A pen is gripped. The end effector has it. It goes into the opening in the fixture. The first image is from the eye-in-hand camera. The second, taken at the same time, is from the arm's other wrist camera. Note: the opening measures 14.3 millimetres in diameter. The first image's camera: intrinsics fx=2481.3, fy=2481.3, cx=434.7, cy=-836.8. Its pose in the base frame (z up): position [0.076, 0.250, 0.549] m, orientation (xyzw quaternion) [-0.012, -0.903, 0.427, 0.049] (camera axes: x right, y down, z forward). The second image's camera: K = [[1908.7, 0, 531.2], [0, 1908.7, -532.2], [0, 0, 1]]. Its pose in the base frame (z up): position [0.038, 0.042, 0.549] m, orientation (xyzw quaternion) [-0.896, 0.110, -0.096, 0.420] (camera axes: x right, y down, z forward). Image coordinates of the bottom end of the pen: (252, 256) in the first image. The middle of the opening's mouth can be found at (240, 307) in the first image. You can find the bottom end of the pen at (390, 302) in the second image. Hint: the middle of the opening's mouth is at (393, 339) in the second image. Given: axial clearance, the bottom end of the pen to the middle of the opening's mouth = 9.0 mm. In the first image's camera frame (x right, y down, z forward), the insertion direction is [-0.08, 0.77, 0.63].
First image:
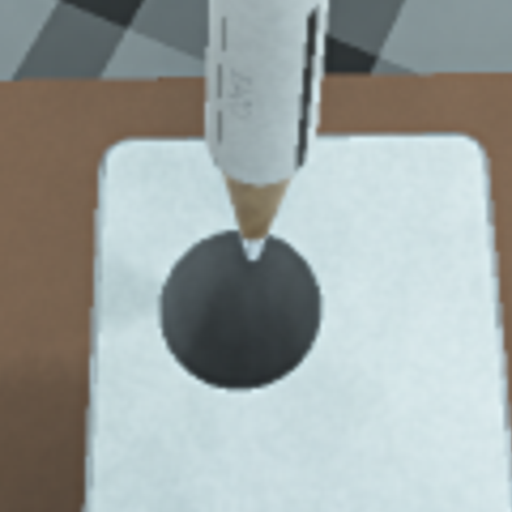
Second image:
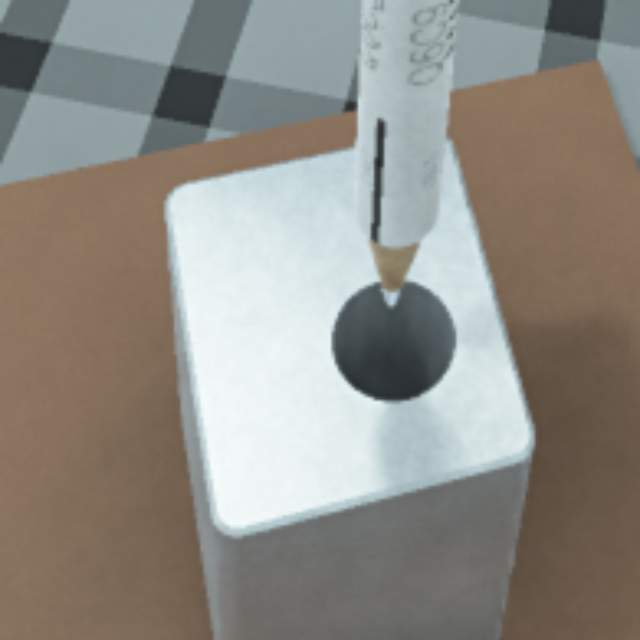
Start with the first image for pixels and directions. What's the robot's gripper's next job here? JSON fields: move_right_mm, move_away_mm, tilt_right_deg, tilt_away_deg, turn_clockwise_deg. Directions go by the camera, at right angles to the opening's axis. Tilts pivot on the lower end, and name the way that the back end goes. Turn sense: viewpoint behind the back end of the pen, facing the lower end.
{"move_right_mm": -0.7, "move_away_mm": -0.2, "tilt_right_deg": 0, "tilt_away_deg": 0, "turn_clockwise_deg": 0}
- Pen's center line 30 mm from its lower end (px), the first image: (264, 65)
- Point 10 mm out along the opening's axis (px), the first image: (244, 251)
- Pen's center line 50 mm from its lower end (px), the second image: (407, 41)
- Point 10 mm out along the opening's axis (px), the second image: (396, 295)
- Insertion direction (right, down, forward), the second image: [-0.08, 0.77, 0.63]
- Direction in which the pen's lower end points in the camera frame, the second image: [-0.08, 0.77, 0.63]
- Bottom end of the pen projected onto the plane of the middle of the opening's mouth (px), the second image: (388, 341)
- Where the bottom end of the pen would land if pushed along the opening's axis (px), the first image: (248, 306)
